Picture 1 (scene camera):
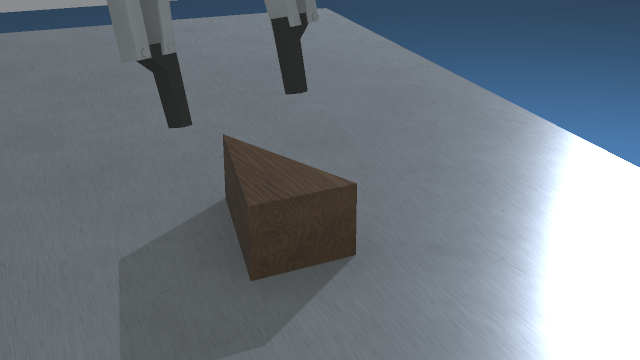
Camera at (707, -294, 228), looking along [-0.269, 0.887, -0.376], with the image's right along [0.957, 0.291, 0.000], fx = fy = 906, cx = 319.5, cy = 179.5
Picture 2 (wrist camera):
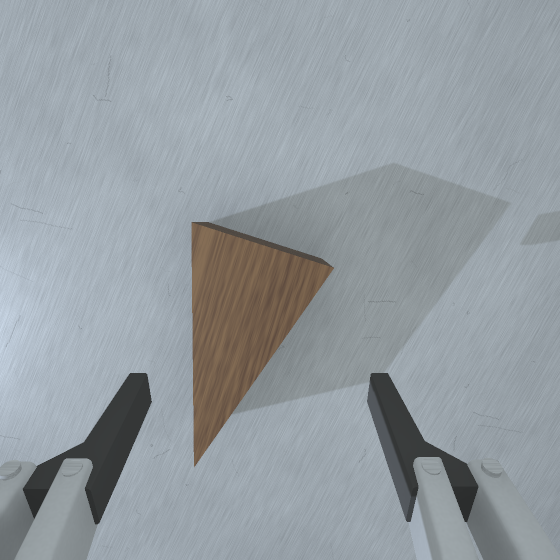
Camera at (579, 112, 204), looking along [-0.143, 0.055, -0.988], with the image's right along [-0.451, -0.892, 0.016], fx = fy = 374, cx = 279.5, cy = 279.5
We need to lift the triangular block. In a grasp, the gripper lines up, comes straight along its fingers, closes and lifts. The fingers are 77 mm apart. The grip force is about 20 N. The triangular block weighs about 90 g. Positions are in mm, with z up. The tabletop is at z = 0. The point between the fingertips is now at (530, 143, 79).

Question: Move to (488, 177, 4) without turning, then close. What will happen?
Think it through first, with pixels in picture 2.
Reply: Open fingertips: (176, 419) and (311, 418)
Their height above the table: 4 mm
Way in: clear.
The fingers overlap it by 33 mm from their tips.
Width at the pads: 5 mm
Once gripped, the pads press on it about 15° from head-on.
Weight: about 90 g
Center of mass: (242, 312)
The pads can hold that.
Answer: It's held firmly, and lifts cleanly.

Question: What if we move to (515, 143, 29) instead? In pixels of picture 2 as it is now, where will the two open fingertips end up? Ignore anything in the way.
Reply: (198, 368) and (355, 368)

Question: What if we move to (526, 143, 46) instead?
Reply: (179, 362) and (353, 362)

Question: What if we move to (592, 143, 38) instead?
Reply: (108, 226) and (285, 227)

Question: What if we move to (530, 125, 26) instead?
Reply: (216, 325) and (373, 325)

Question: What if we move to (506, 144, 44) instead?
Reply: (199, 401) and (368, 401)

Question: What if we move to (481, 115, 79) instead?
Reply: (283, 468) and (493, 467)

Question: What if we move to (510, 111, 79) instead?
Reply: (257, 396) and (473, 396)
